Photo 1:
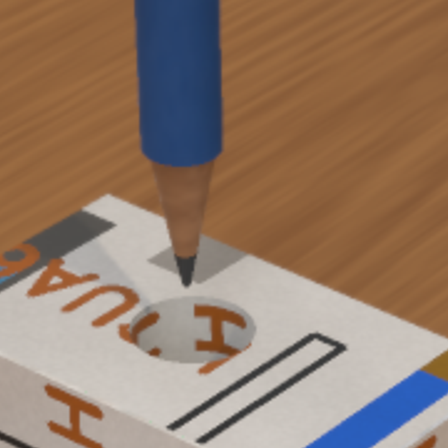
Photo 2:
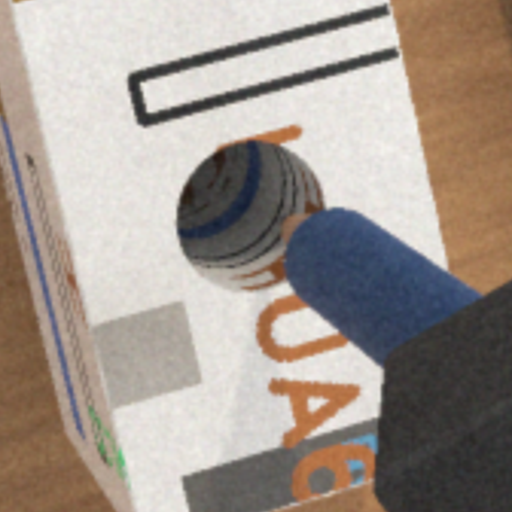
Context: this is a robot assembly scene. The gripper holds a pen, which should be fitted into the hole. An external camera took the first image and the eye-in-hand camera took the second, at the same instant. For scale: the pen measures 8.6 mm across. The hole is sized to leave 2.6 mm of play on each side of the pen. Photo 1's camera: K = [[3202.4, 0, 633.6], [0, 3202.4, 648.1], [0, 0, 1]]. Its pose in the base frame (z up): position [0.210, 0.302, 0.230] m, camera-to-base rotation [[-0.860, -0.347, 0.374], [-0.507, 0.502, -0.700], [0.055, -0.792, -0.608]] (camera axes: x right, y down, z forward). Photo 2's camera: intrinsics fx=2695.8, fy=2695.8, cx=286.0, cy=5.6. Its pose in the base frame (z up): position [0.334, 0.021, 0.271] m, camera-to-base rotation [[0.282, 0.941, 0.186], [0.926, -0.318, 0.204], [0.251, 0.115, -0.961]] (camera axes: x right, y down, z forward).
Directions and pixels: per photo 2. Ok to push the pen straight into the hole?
Yes. It's lined up and straight, so guide it straight in.

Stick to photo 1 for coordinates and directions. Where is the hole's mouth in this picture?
[192, 329]

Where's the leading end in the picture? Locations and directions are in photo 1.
[186, 285]

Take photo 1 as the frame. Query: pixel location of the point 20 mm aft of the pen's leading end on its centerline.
[181, 120]

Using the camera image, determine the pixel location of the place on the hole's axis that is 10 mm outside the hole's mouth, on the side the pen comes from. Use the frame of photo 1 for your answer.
[189, 250]

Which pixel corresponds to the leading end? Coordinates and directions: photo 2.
[283, 220]

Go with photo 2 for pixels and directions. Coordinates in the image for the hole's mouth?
[251, 217]

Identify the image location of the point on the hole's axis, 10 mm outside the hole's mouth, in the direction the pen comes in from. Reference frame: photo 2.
[279, 239]

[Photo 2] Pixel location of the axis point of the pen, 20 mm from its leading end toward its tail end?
[345, 267]

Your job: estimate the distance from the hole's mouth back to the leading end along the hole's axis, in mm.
6.6

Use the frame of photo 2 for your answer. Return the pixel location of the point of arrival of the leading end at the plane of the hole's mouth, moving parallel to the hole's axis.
[265, 206]

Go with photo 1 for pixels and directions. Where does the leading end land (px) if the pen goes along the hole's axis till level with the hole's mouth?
[188, 336]
